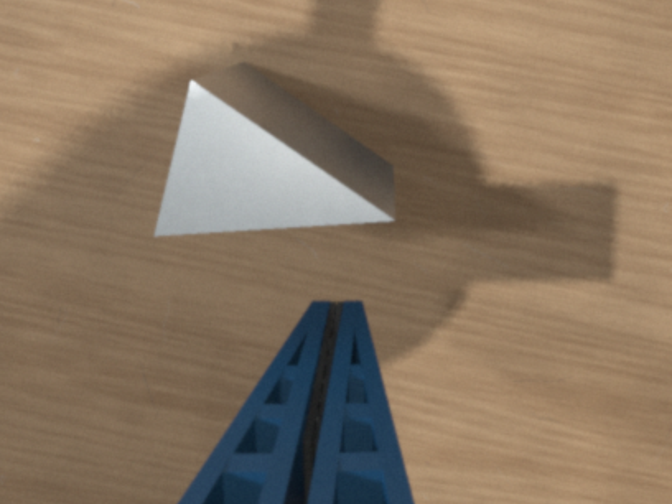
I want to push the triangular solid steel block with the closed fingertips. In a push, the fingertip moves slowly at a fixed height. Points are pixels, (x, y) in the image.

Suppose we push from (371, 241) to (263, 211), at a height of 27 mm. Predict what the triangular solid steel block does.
It slides along with almost no turn.
